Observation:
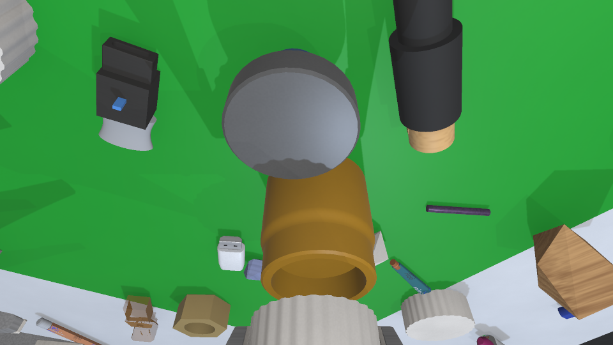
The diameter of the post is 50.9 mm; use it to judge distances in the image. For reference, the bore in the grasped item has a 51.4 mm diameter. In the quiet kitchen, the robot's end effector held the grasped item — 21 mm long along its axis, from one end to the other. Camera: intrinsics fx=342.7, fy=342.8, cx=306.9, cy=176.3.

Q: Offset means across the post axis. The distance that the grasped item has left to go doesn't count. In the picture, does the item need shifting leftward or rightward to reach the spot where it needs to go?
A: It needs shifting rightward.
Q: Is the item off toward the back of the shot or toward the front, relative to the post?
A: Toward the back
